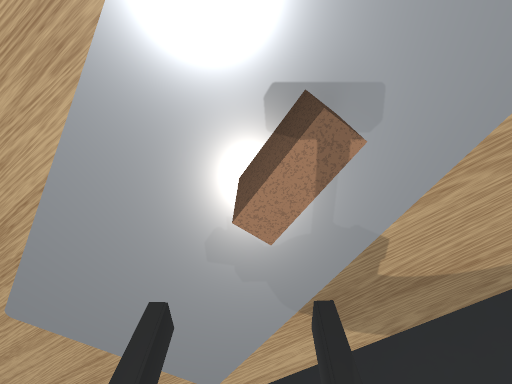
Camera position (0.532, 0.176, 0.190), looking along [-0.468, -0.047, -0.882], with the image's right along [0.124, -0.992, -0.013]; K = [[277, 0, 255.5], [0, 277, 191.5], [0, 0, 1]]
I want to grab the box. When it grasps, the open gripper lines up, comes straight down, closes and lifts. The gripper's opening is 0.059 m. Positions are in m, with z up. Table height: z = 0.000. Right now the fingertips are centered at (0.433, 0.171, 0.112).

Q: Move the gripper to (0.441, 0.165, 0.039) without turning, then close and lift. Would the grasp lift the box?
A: Yes

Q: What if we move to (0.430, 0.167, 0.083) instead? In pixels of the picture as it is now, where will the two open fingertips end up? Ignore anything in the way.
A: (195, 270) and (310, 269)

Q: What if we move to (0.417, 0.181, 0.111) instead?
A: (149, 334) and (280, 333)

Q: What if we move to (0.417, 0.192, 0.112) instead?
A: (124, 334) and (257, 333)

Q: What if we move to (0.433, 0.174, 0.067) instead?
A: (189, 245) and (294, 243)

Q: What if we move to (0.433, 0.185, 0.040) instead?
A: (180, 216) and (271, 215)
